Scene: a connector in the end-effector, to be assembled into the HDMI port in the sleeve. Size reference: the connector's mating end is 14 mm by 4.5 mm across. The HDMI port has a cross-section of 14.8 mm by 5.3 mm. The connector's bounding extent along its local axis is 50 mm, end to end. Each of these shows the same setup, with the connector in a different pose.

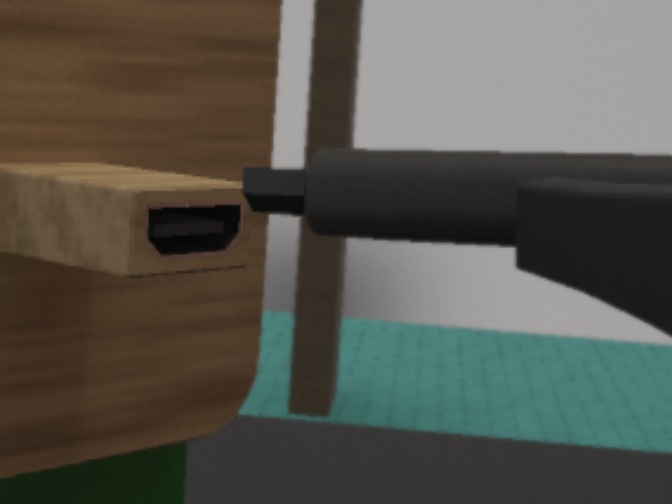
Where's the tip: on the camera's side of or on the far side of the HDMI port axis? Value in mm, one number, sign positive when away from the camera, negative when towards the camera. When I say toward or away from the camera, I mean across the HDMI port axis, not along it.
-1

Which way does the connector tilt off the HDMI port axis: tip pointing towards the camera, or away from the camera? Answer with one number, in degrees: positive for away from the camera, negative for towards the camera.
-9
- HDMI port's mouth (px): (194, 229)
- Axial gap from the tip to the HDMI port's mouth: 12 mm

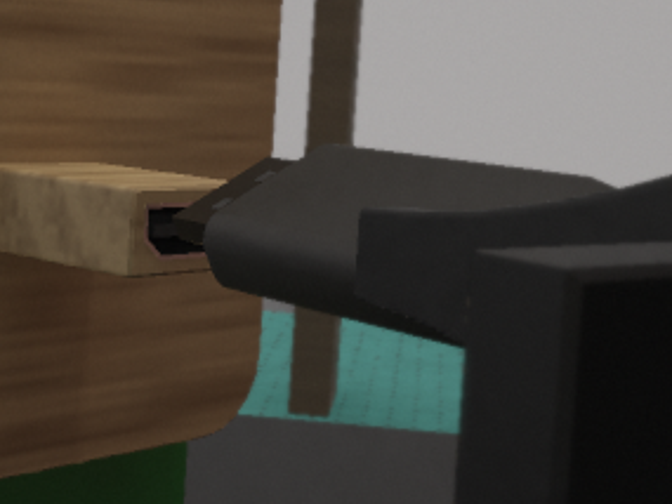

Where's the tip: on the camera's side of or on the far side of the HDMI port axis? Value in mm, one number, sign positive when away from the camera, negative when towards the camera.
-3

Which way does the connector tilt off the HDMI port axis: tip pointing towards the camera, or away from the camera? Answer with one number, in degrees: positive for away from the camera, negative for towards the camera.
10
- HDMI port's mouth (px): (194, 229)
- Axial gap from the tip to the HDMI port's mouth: 6 mm

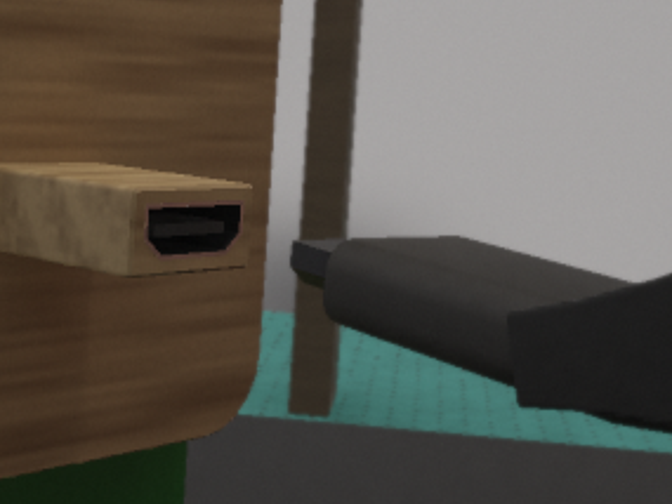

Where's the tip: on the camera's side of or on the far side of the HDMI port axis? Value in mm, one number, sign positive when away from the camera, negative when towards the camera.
3

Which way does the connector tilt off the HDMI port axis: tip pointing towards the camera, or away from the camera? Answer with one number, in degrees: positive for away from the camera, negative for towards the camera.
10
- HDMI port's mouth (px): (194, 229)
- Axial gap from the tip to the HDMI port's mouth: 18 mm

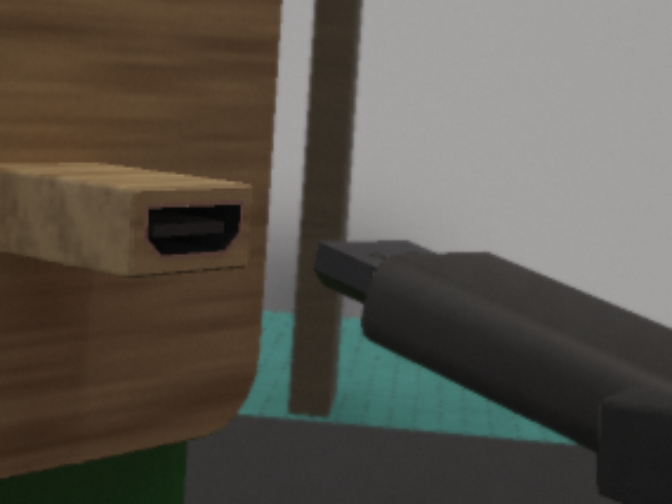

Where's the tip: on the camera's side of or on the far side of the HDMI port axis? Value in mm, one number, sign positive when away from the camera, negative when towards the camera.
-2
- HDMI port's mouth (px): (194, 229)
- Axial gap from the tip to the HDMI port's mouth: 25 mm

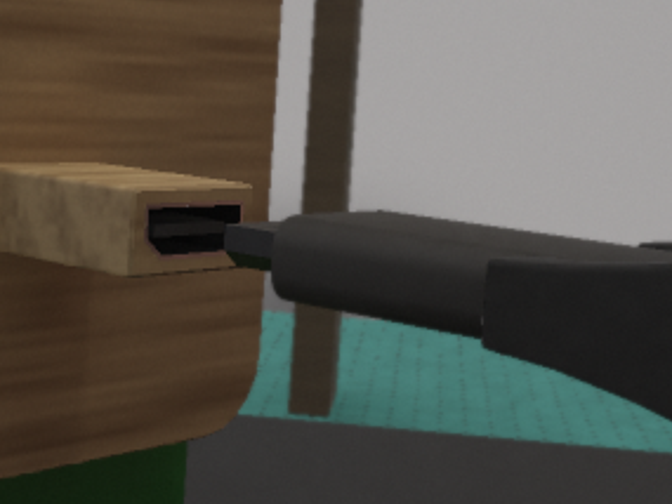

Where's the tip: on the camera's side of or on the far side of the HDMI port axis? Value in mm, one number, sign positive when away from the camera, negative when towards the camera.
0

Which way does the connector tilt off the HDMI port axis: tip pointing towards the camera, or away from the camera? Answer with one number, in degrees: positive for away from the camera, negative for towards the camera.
0
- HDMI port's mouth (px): (194, 229)
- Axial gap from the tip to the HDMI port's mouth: 11 mm

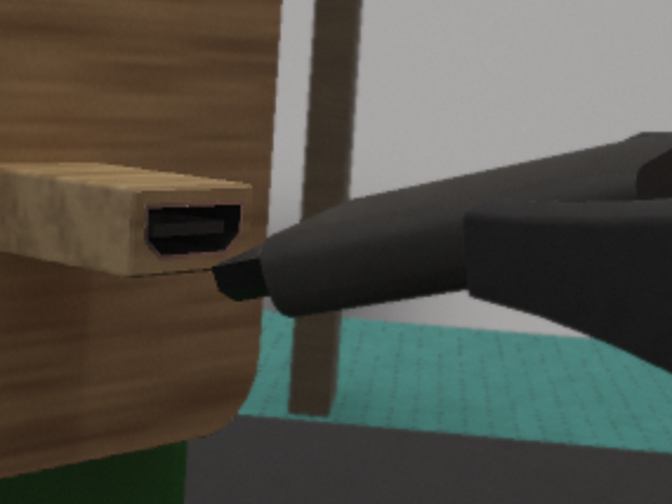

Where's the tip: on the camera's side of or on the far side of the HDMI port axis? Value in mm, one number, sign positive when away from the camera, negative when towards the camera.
1
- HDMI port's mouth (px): (194, 229)
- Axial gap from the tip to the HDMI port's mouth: 9 mm
